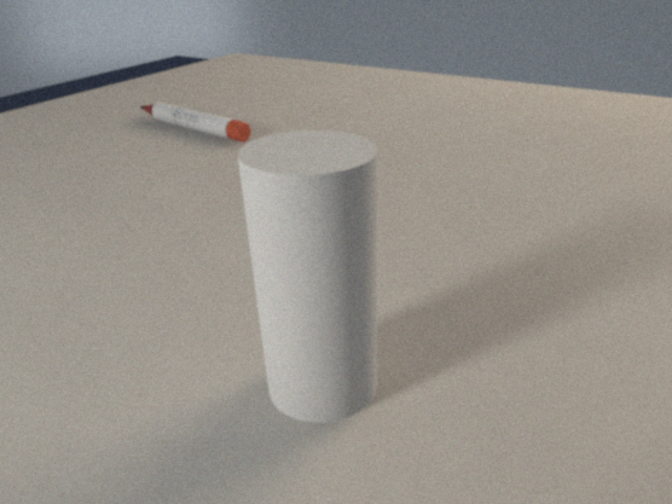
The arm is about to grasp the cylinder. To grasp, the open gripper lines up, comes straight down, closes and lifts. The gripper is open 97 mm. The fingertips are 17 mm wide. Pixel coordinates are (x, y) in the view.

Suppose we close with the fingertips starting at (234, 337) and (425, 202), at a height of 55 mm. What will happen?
It's held firmly, and lifts cleanly.
